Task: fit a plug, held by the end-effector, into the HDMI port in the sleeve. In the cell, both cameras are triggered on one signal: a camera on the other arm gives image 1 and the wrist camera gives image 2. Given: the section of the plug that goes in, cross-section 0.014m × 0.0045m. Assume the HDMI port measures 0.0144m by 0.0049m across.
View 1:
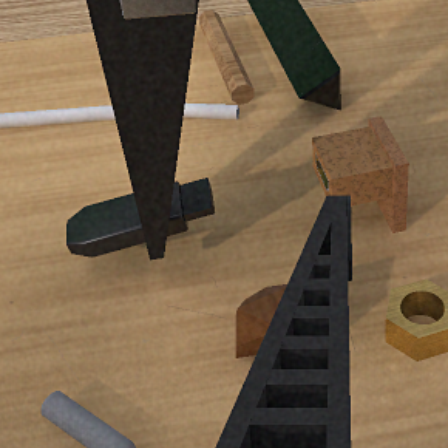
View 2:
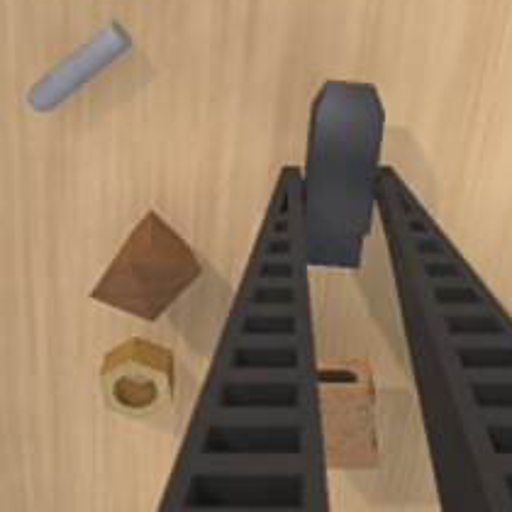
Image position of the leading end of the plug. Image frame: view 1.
(211, 197)

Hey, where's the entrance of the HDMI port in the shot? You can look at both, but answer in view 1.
(321, 173)

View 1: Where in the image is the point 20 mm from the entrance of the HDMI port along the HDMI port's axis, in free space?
(259, 185)

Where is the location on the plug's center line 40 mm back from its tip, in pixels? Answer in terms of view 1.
(83, 232)

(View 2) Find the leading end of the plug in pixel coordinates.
(329, 263)

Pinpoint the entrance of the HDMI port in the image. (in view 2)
(330, 376)

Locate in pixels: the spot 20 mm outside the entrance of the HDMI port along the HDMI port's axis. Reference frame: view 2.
(333, 313)

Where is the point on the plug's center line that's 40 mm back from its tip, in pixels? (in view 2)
(348, 102)

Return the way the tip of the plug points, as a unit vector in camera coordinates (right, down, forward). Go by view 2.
[-0.09, 0.97, 0.21]

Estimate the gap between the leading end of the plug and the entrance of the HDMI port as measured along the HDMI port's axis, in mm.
35.3 mm

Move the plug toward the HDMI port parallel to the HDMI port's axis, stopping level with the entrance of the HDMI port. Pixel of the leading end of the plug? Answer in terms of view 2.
(325, 377)

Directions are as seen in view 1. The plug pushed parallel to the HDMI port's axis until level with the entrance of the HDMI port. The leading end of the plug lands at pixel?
(323, 174)

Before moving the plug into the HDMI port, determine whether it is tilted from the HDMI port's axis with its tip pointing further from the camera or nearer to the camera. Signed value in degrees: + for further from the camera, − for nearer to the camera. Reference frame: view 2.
-11

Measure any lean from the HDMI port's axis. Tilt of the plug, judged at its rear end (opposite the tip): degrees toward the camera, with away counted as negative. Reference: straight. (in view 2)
-11°

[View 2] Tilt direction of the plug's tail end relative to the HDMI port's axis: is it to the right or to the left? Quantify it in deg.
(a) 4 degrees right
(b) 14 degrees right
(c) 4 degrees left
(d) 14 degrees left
a

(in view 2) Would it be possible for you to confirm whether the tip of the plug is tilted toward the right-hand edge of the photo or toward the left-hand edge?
It is tilted toward the left-hand edge.

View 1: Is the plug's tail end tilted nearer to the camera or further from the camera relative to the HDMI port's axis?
Further

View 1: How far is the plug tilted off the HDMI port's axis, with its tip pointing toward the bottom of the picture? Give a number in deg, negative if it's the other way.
-4

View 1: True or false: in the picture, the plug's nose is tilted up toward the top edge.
True

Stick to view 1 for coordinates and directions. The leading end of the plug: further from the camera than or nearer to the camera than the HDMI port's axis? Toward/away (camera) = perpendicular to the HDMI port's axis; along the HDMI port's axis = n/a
Nearer

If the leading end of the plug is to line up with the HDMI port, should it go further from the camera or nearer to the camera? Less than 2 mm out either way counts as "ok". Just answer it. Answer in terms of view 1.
ok
